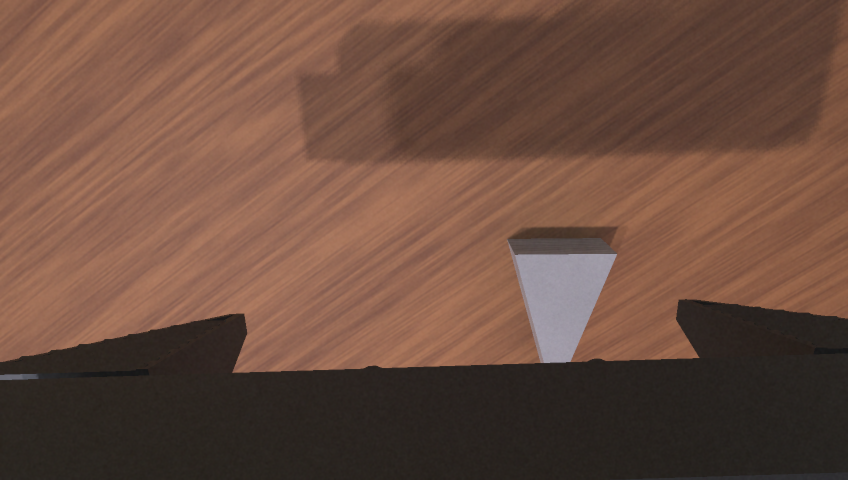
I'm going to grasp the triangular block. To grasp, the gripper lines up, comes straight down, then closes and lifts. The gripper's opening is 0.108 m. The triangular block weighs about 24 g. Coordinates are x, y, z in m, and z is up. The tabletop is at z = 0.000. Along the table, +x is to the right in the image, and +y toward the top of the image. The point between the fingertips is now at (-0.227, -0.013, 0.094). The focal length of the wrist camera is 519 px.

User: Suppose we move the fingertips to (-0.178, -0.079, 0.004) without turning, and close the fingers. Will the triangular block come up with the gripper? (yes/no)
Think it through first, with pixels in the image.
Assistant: Open fingertips: (430, 359) and (666, 351)
Their height above the table: 0.004 m
Way in: clear.
The fingers overlap it by 0.016 m from their tips.
Width at the pads: 0.010 m
Once gripped, the pads press on it about 15° from head-on.
Weight: about 24 g
Center of mass: (555, 295), 0.033 m horizontally from the middle of where it's gripped
The pads can hold that.
Answer: yes
